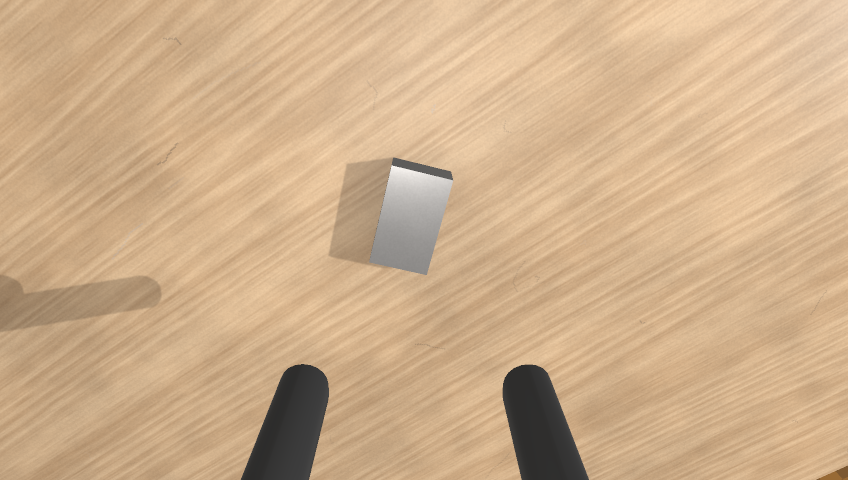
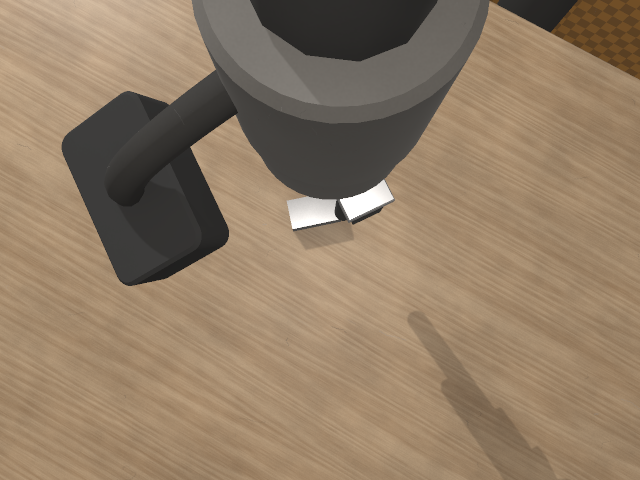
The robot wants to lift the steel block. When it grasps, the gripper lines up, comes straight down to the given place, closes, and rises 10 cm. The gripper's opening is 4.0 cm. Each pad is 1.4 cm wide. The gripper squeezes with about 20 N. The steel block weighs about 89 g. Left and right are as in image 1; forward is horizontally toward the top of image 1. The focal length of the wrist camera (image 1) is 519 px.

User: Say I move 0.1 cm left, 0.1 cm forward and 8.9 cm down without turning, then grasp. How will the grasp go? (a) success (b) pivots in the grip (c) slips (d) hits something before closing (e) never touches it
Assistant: a

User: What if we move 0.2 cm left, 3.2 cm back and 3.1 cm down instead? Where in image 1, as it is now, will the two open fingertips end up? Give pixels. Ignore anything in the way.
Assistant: (347, 407) and (475, 407)

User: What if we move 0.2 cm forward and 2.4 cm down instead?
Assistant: (343, 323) and (488, 323)
